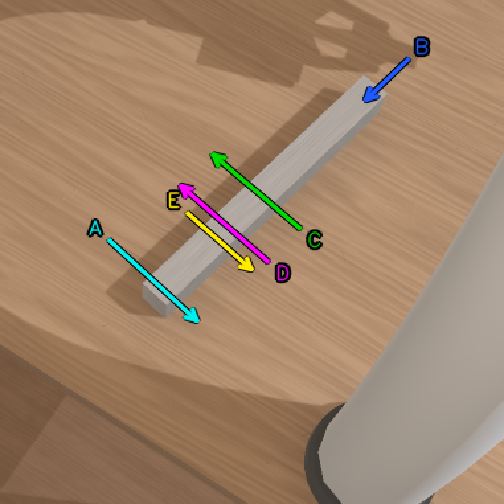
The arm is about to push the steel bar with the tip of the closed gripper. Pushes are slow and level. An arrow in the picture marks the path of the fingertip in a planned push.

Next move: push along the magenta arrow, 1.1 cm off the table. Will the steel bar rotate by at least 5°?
Yes
